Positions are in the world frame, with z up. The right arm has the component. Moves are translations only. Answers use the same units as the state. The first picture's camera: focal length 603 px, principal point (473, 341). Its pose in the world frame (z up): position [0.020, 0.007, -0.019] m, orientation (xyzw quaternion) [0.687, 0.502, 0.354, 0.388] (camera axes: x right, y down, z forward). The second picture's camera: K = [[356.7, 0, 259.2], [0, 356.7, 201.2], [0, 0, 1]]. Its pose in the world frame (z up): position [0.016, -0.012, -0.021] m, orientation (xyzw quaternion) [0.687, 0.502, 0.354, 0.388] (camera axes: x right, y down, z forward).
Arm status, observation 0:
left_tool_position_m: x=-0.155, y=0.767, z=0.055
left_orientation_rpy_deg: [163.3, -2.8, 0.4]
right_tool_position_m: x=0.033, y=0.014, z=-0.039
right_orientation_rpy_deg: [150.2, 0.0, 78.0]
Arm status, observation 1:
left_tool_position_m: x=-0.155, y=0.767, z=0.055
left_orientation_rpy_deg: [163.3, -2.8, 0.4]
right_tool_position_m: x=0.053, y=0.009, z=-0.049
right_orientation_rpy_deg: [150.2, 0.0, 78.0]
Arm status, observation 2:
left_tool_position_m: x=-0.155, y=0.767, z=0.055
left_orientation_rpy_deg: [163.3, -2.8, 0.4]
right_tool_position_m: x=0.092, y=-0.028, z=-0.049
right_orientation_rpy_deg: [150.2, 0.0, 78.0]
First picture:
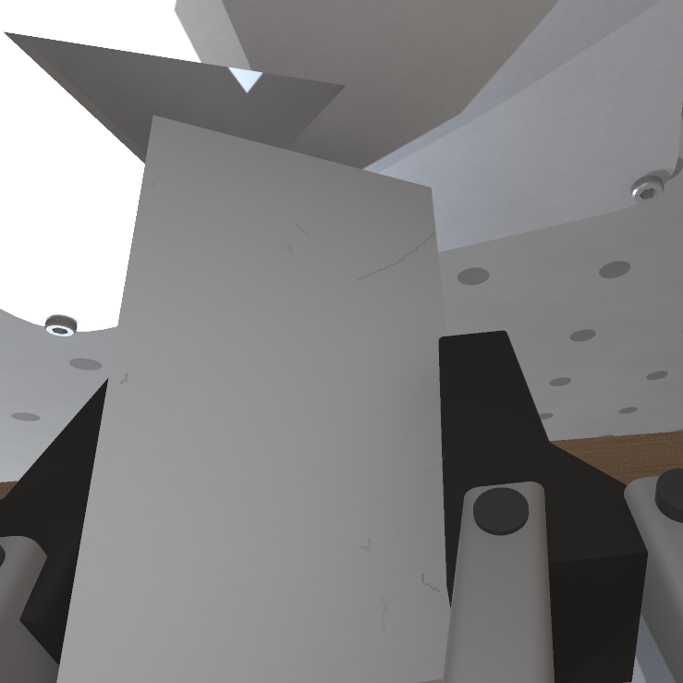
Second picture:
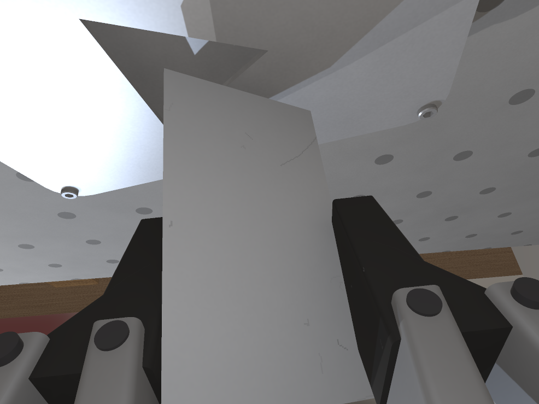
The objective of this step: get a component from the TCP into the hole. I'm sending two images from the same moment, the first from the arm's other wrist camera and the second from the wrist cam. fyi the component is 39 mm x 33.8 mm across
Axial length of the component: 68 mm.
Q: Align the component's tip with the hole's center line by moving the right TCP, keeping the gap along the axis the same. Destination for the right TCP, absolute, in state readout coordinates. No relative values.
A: x=0.081, y=-0.037, z=-0.049
